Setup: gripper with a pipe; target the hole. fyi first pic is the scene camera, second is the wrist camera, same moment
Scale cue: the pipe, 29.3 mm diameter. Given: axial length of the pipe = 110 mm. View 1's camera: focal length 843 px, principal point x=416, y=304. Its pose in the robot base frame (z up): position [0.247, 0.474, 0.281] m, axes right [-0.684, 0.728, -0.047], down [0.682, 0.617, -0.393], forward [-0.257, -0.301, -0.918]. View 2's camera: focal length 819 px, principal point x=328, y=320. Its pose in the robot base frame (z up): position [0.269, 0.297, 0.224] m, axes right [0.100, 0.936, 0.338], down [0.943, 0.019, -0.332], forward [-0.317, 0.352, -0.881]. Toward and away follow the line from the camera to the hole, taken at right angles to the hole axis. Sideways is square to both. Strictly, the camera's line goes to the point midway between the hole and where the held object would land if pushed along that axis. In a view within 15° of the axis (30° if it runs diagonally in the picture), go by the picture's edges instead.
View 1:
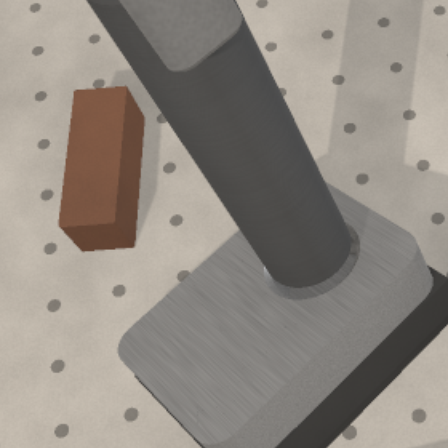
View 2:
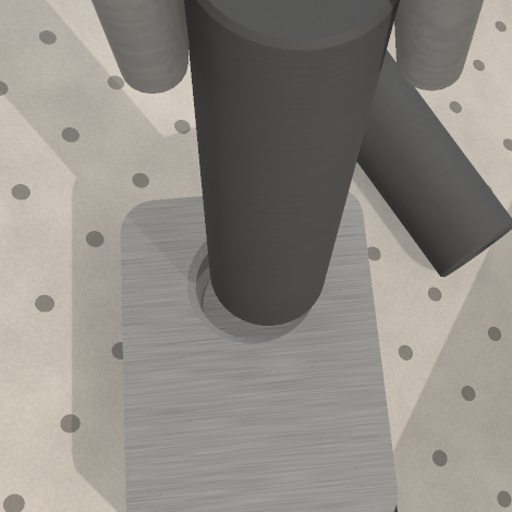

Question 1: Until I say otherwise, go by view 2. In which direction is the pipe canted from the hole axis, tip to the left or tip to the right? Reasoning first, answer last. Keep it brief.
Tip at x=267, y=271
50 mm back along its center line: x=275, y=176
If it were straight, that would be at x=253, y=175
The difference has a component of 22.0 px to the right
At about 5.07 px/mm, that's 22.0 / 5.07 = 4.3 mm
Its back end leans asin(4.3 / 50) = 5° that way, so its tip points to the left
Final answer: left
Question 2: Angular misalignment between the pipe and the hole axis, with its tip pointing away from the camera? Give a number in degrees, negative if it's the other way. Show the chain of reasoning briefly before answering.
Tip at x=267, y=271
50 mm back along its center line: x=275, y=176
If it were straight, that would be at x=253, y=175
The difference has a component of 3.8 px nearer to the camera
At about 4.52 px/mm, that's 3.8 / 4.52 = 0.8 mm
Its back end leans asin(0.8 / 50) = 1° that way, so its tip points further from the camera
Final answer: 1
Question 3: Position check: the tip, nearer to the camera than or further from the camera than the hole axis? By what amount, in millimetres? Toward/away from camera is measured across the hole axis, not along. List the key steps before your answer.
View 2: tip at x=267, y=271, hole at x=252, y=281
View 1: tip at x=308, y=249, hole at x=311, y=257
Let g be the gap along the axis, d the offset away from view 2's camera, and s the offset to the right in view 2
s ≈ 4.3 mm
In view 2 it looks 1.7 mm out along the axis: 0.37 g + 0.93 d - 0.02 s = 1.7
In view 1 it looks 2.7 mm out along the axis: 0.72 g + 0.26 d - 0.65 s = 2.7
Solving: g = 8.1 mm, d = -1.3 mm
Final answer: nearer, 1.3 mm
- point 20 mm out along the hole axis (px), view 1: x=287, y=218
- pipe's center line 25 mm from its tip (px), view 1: x=280, y=201
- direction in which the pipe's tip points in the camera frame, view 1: [0.23, 0.52, 0.82]
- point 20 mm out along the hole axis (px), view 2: x=246, y=250
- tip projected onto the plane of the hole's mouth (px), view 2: x=269, y=282
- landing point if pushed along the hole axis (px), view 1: x=317, y=265
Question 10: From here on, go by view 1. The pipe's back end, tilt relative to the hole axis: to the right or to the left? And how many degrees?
right, 1°
